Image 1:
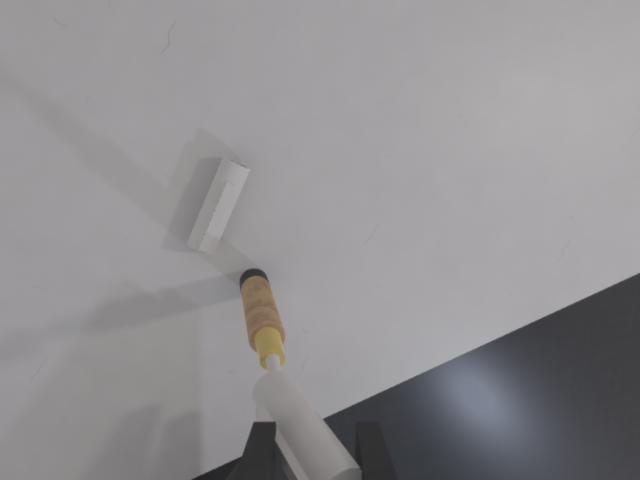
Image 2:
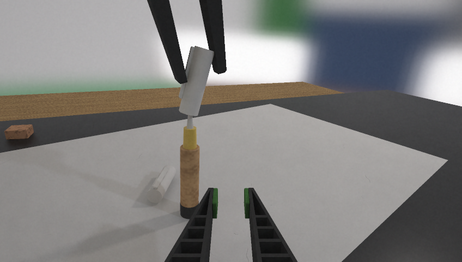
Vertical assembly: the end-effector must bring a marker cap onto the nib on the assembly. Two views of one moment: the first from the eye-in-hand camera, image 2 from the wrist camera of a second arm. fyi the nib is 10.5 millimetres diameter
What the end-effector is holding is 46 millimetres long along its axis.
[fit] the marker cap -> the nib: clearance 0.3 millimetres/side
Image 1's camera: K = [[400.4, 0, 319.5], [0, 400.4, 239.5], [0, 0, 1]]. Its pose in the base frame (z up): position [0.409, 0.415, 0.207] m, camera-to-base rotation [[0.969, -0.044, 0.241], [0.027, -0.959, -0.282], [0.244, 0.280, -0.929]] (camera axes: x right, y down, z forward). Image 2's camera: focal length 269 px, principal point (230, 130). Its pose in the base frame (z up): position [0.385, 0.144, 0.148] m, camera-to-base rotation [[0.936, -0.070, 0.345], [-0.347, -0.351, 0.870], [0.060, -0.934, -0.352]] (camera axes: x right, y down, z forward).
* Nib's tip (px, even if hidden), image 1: (276, 376)
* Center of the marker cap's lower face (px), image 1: (271, 388)
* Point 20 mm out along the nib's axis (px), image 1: (286, 416)
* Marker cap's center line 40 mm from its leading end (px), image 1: (330, 475)
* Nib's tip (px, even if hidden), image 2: (190, 114)
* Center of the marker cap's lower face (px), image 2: (188, 113)
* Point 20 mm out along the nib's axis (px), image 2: (190, 87)
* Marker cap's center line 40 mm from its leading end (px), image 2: (202, 57)
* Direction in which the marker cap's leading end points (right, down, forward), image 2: [-0.28, 0.93, 0.24]
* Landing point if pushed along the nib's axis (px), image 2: (188, 115)
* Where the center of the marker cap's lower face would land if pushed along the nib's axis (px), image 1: (271, 384)
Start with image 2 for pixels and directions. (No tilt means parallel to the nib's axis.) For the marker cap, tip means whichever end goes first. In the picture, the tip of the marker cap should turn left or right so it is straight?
right
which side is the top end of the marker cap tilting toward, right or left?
right
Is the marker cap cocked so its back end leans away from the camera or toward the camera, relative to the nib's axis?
Away
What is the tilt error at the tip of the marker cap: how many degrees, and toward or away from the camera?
4° toward the camera
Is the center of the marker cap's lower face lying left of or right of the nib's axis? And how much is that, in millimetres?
Left, 1 mm
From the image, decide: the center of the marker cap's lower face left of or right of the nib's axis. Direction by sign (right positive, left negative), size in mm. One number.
-1
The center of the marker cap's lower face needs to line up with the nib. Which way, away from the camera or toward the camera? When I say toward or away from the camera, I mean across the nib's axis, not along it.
Away
